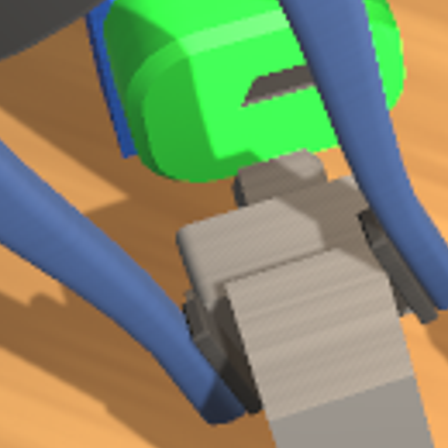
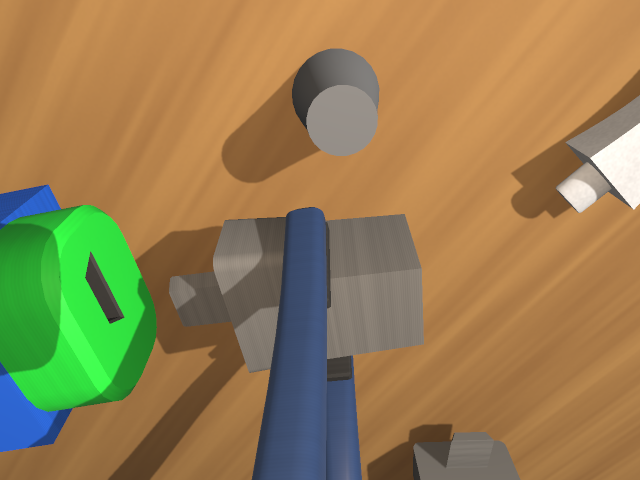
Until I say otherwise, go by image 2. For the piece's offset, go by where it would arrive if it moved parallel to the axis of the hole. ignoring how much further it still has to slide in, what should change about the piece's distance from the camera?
make it closer
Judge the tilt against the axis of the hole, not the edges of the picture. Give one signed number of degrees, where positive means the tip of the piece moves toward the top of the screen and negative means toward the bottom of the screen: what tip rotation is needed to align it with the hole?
-3
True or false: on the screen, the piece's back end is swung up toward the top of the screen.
False
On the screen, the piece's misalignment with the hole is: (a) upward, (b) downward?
(b) downward
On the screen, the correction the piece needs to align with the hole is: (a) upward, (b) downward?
(a) upward
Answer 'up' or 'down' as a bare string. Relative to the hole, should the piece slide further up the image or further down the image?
up
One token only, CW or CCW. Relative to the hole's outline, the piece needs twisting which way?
CW
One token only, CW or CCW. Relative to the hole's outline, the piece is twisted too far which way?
CCW
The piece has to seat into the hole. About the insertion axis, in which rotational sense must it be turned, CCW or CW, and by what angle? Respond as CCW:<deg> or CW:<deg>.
CW:4
